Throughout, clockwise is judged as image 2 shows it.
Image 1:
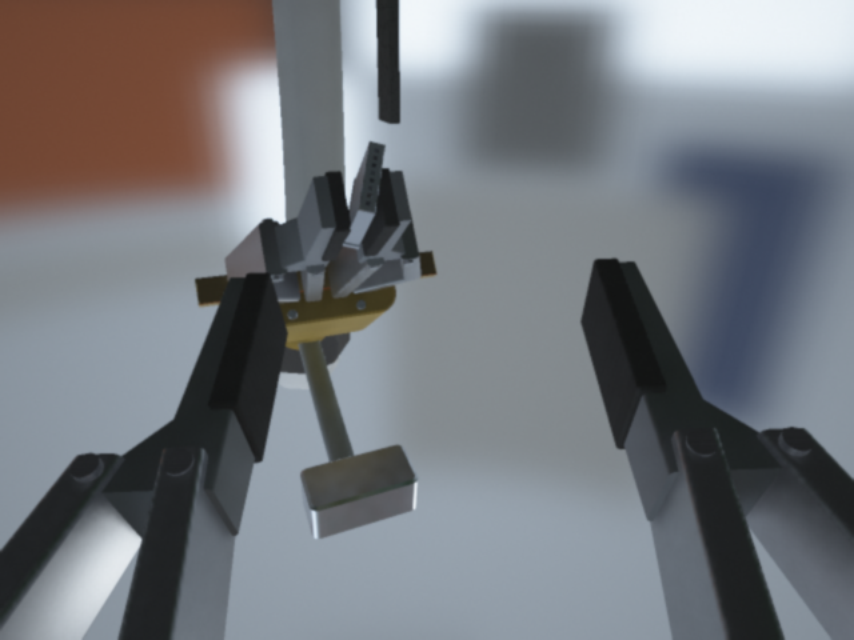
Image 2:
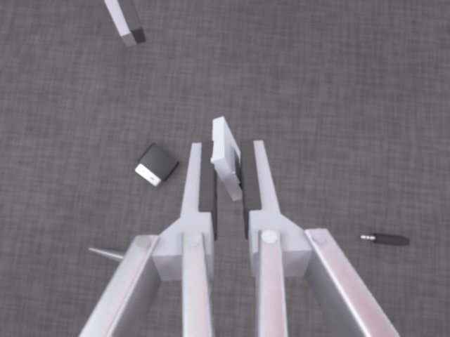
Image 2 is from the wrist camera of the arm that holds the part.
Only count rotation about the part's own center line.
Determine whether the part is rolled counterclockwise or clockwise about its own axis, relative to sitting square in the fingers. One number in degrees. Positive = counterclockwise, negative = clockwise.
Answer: 19

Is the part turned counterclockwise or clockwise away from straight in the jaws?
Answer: Counterclockwise

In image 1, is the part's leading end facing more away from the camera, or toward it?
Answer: Toward
